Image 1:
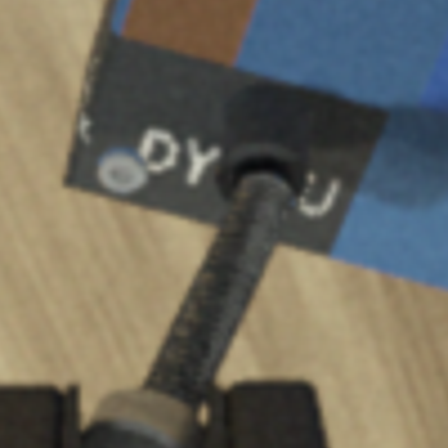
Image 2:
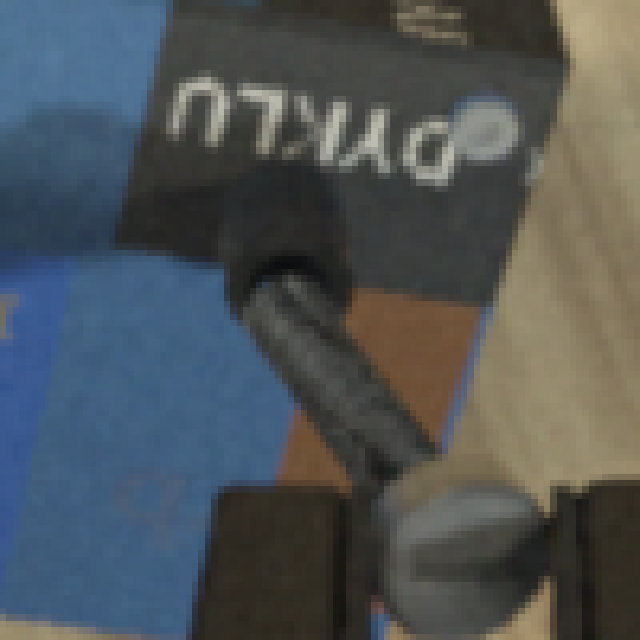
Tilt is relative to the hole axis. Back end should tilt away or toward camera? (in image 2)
away

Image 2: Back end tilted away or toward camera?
toward

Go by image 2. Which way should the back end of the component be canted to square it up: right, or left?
It should be canted left.

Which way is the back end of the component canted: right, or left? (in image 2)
It's canted right.
